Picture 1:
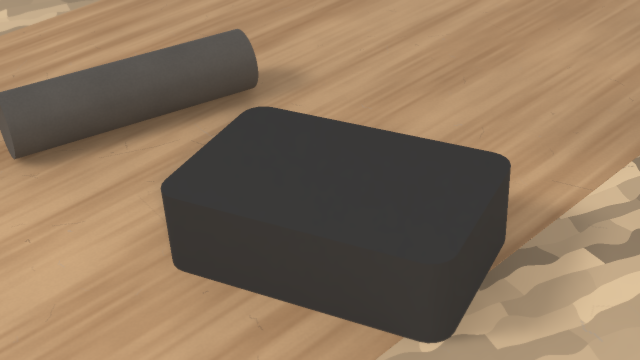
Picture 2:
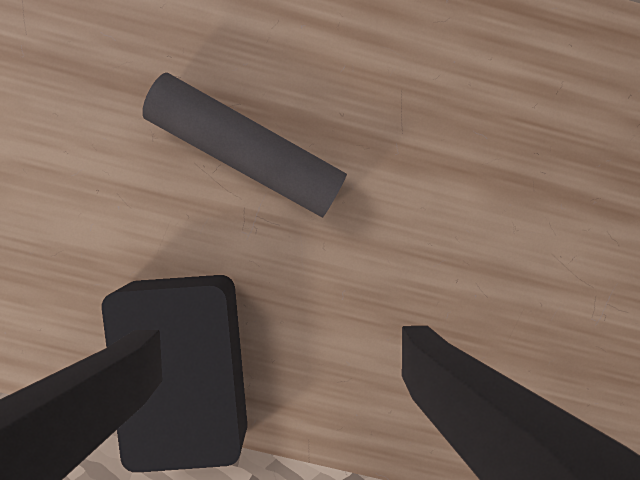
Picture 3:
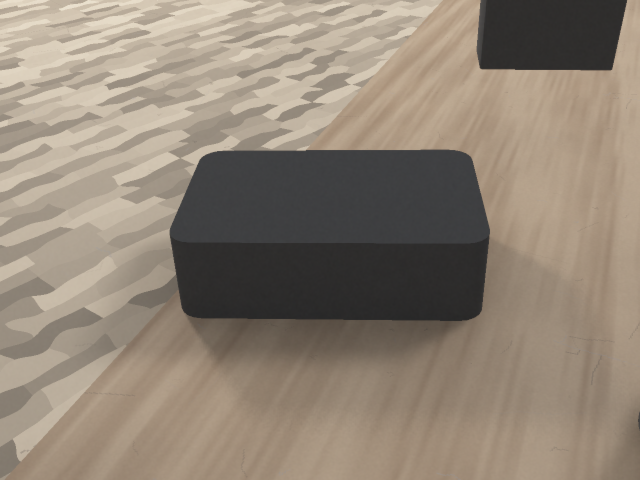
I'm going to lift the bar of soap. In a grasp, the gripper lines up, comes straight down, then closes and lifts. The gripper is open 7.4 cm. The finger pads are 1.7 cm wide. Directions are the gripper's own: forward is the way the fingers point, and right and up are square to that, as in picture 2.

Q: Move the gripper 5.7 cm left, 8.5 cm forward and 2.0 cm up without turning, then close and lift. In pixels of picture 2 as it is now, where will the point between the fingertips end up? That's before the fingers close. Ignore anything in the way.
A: [171, 251]

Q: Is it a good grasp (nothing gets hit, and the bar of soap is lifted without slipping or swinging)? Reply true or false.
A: false

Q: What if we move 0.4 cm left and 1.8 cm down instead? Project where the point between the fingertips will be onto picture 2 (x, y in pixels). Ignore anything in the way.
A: [271, 410]

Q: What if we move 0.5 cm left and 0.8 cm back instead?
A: [264, 363]

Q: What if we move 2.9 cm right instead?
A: [376, 352]

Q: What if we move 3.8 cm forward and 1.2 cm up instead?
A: [287, 288]
